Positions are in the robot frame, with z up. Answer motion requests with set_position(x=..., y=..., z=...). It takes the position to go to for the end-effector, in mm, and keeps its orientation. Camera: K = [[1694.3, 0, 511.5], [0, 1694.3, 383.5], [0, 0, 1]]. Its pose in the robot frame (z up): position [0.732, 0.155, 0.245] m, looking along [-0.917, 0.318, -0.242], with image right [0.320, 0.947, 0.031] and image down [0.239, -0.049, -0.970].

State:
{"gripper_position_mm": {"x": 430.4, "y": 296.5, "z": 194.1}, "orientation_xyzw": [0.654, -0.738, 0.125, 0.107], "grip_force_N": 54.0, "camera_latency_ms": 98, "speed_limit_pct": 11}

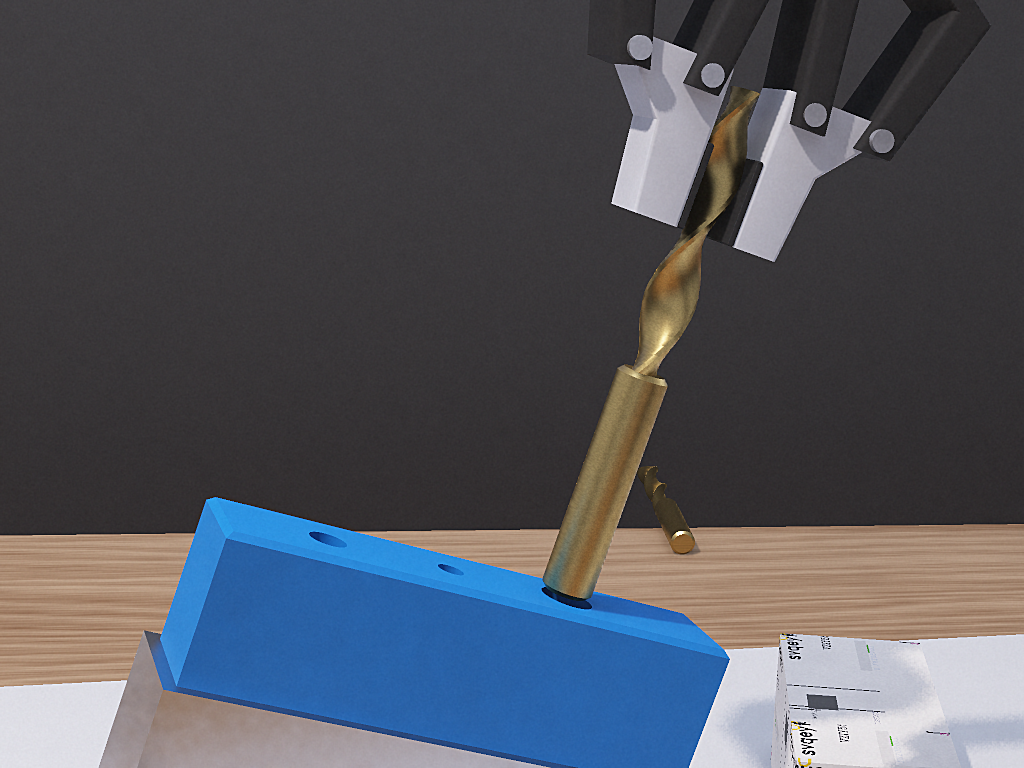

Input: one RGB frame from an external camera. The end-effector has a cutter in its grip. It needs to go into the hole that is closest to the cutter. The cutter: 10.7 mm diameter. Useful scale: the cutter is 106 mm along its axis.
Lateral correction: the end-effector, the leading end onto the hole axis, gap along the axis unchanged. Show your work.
Now at {"x": 430.4, "y": 296.5, "z": 194.1}
Move by {"x": 0.1, "y": 0.7, "z": -0.2}
x: 430.4 + 0.1 = 430.5
y: 296.5 + 0.7 = 297.2
z: 194.1 - 0.2 = 193.9
Answer: set_position(x=430.5, y=297.2, z=193.9)

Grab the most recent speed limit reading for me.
11%
